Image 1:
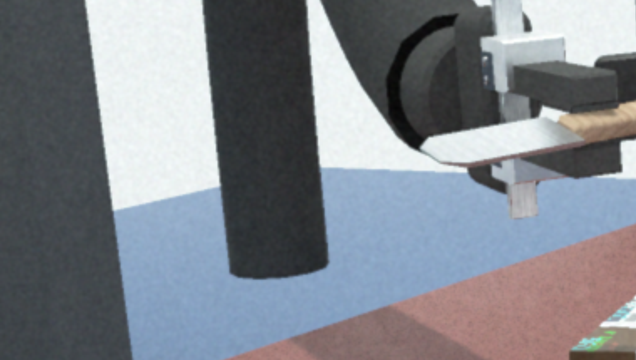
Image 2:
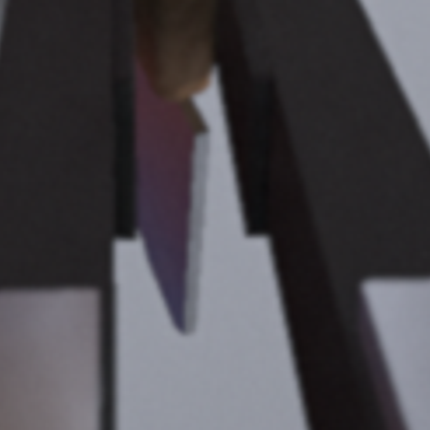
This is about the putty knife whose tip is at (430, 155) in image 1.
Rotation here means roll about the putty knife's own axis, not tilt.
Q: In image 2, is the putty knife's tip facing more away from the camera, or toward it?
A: Away

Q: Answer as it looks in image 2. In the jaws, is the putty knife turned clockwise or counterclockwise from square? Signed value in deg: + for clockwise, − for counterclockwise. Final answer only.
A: -19

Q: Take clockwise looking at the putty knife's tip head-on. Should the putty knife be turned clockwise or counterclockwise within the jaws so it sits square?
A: Counterclockwise

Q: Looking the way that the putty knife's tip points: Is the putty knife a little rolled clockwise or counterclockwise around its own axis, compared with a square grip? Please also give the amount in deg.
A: Counterclockwise, 19°
